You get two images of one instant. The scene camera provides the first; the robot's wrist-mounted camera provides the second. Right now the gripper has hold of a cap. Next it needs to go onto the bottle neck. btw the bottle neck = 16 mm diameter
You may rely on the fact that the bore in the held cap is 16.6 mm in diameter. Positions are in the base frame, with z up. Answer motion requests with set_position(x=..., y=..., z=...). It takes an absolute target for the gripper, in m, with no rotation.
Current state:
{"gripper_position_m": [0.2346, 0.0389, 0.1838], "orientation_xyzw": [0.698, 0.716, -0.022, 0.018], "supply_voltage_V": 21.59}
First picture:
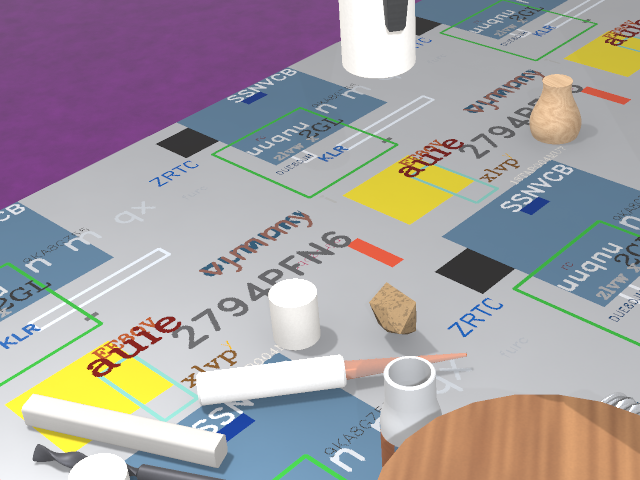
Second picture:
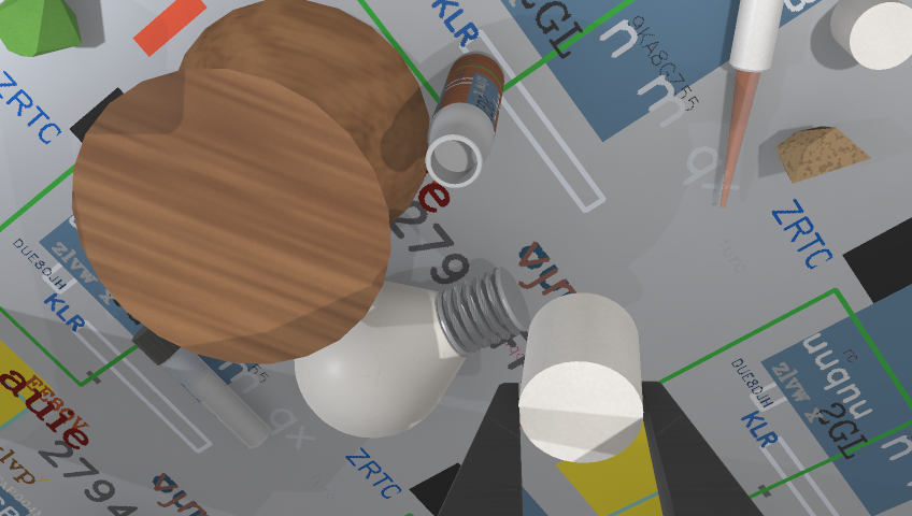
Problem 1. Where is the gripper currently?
[0.2346, 0.0389, 0.1838]
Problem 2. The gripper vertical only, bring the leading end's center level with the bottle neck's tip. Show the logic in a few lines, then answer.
Now at [0.2346, 0.0389, 0.1838]
Move by [0.0000, 0.0000, -0.0879]
x: 0.2346 + 0.0000 = 0.2346
y: 0.0389 + 0.0000 = 0.0389
z: 0.1838 - 0.0879 = 0.0959
Answer: set_position(x=0.2346, y=0.0389, z=0.0959)
